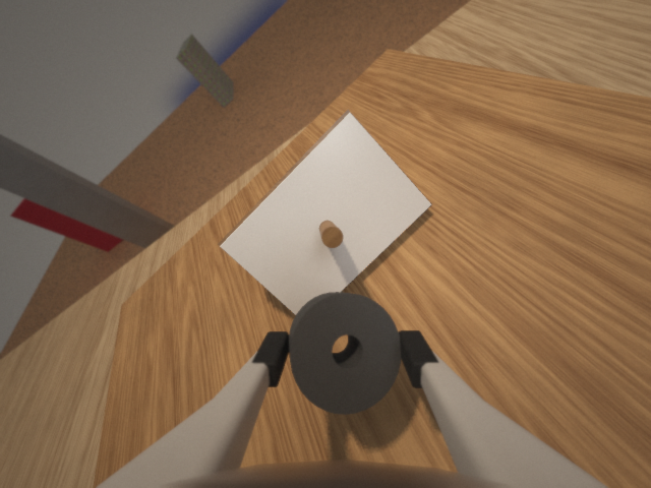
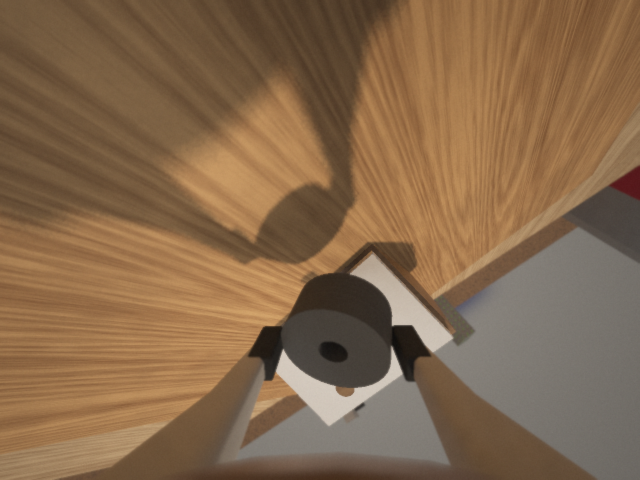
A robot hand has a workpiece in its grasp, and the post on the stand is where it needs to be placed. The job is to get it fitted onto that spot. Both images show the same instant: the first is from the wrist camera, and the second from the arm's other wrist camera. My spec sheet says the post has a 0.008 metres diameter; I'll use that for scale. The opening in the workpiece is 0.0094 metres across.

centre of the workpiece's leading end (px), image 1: (335, 339)
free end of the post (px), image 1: (332, 237)
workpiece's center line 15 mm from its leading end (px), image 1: (345, 349)
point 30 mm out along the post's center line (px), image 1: (342, 254)
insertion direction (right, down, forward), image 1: [-0.05, -0.16, 0.99]
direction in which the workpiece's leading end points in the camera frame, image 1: [-0.16, 0.16, 0.97]
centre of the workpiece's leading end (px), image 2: (343, 310)
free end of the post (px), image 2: (345, 388)
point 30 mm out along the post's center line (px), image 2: (339, 463)
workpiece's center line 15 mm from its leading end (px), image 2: (334, 344)
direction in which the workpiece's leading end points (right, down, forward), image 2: [0.26, -0.47, 0.84]
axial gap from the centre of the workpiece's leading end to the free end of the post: 5.9 mm
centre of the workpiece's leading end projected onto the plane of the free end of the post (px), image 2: (344, 304)
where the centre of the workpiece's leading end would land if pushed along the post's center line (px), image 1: (334, 331)
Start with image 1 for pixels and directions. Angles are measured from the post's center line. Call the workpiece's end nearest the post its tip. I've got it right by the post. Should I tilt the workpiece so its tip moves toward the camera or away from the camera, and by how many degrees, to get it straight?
Tip toward the camera, 17°
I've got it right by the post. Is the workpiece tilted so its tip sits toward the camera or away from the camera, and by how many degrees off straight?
Tip away from the camera, 17°
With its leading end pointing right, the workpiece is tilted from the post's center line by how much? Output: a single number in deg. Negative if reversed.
-11
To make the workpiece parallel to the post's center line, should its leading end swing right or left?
right
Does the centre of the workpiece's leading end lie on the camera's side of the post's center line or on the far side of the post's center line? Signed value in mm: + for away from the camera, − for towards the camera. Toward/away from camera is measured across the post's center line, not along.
36.1
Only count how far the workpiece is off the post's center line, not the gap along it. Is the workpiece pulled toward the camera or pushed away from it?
pushed
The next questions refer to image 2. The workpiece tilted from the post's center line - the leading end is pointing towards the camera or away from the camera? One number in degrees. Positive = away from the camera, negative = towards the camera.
-19
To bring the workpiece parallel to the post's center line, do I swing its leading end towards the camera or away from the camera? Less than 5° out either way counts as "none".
away
